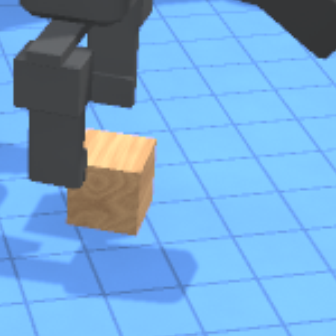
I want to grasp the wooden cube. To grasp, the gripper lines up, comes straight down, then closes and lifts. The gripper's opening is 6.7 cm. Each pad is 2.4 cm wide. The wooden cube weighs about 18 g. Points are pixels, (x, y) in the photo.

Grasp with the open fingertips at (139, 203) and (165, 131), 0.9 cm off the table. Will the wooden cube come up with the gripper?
No.
